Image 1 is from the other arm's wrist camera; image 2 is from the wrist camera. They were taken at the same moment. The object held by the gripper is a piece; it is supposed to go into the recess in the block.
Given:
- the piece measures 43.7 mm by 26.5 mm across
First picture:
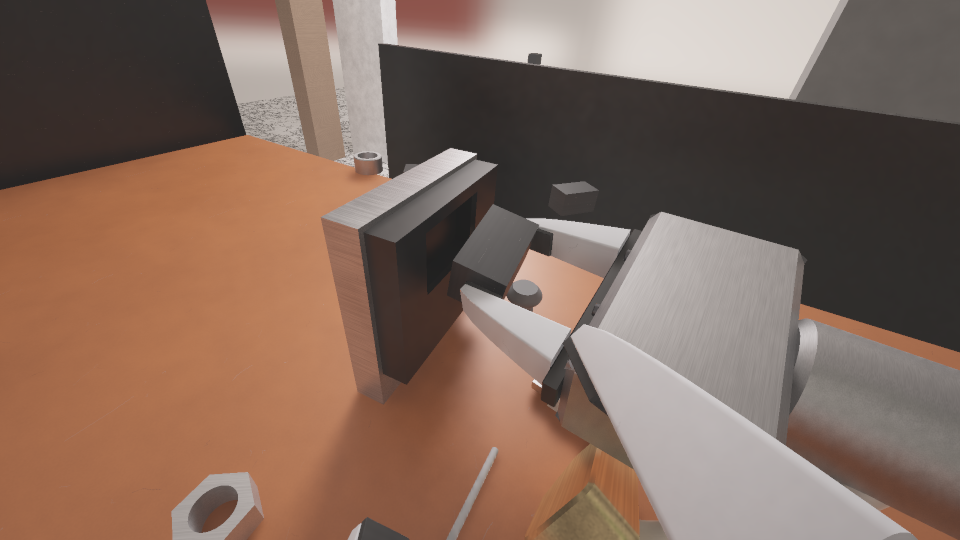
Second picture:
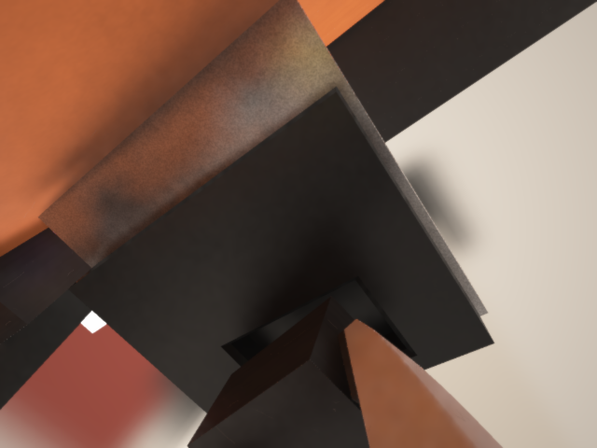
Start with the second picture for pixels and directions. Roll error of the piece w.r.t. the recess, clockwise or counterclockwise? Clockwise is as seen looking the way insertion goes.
counterclockwise
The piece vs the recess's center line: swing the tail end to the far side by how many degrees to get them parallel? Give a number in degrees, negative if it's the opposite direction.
7.4
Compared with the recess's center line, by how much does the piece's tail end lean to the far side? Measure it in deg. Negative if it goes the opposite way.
-7.4
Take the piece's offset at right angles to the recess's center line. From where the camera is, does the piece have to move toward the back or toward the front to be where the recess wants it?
back
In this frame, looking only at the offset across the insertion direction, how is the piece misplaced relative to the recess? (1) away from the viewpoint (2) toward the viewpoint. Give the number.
2
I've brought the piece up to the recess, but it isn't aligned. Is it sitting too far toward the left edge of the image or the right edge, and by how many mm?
The left edge, 1.4 mm
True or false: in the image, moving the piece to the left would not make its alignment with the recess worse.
False
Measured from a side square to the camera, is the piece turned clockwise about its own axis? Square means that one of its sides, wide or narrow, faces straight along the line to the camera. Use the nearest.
yes
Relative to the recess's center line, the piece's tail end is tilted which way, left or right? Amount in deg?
9.3° left
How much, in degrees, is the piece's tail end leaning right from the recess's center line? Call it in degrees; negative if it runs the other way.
-9.3
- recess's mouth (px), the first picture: (453, 240)
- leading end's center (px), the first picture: (470, 248)
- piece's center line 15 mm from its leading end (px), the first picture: (497, 261)
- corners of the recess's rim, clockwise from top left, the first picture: (428, 235), (475, 196), (472, 244), (429, 290)
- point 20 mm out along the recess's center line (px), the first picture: (490, 252)
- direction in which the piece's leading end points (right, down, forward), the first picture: [-0.89, -0.42, 0.14]
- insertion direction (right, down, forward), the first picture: [-0.91, -0.29, 0.30]
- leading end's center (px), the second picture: (309, 370)
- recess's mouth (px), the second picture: (315, 350)
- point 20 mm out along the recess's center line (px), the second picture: (311, 408)
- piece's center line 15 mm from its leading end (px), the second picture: (295, 411)
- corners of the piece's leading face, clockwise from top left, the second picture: (231, 374), (331, 295), (401, 366), (291, 433)
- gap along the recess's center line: 9.1 mm
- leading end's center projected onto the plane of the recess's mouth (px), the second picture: (311, 347)
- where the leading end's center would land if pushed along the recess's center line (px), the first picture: (453, 243)
